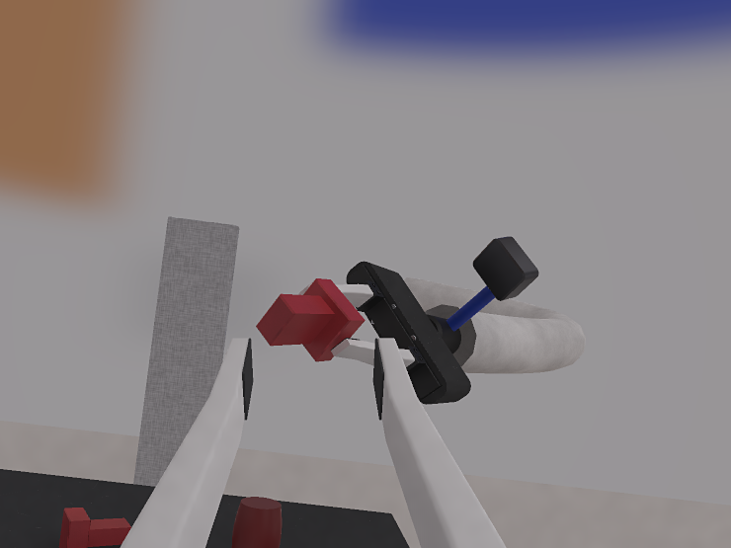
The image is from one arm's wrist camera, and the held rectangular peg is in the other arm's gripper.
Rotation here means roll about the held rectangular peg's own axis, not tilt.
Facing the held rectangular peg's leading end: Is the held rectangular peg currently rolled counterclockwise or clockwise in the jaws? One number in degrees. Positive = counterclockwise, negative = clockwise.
8
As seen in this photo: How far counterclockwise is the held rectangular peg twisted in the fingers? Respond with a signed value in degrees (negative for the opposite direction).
8
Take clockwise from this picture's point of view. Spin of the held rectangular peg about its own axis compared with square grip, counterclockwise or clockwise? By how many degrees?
8° counterclockwise
